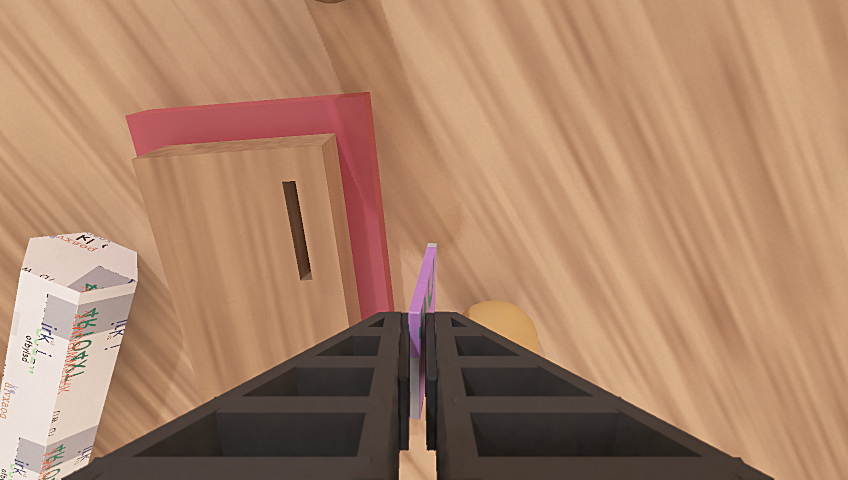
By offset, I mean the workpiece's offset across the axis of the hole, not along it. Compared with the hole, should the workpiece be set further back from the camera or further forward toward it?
Further forward
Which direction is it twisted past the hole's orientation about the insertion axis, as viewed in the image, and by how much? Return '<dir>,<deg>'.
clockwise,4.7
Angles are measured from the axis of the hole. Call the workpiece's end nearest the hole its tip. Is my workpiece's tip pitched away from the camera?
No.
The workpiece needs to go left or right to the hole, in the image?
Left
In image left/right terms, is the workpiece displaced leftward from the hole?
No
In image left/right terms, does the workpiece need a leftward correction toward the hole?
Yes
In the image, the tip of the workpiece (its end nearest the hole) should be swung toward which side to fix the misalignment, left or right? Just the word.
left
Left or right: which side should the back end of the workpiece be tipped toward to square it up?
Right
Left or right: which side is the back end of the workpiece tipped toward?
Left
